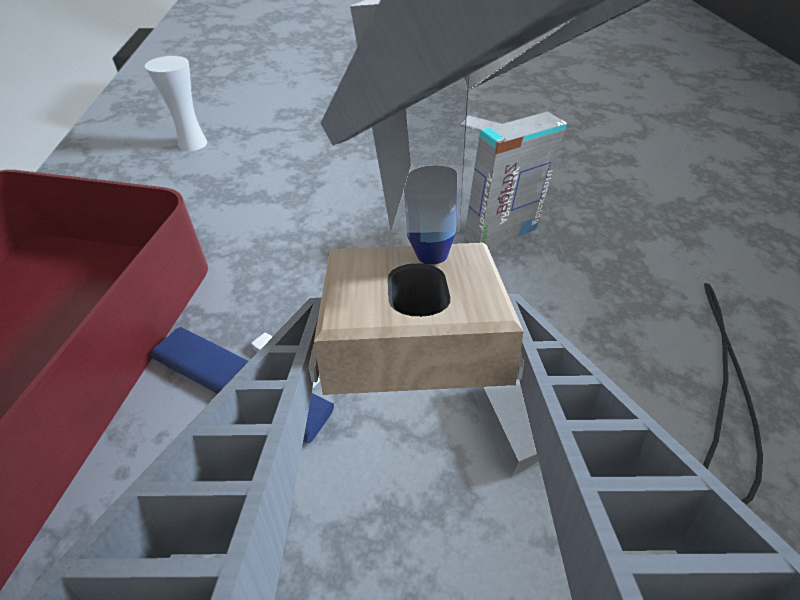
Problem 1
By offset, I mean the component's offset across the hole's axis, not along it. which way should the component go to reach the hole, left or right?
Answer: left
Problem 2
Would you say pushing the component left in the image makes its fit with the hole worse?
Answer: No
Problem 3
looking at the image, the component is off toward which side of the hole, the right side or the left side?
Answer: the right side
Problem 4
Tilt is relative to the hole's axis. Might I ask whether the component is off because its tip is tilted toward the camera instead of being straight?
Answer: No
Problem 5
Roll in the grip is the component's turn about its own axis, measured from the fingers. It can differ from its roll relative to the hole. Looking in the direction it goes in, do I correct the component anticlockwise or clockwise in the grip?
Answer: clockwise
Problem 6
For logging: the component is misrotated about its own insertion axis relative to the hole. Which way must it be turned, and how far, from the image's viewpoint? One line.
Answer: counterclockwise 10 degrees
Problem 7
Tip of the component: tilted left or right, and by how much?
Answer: Right by 2°
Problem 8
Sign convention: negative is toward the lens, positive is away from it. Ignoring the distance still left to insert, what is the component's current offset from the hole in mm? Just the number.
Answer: 15.8
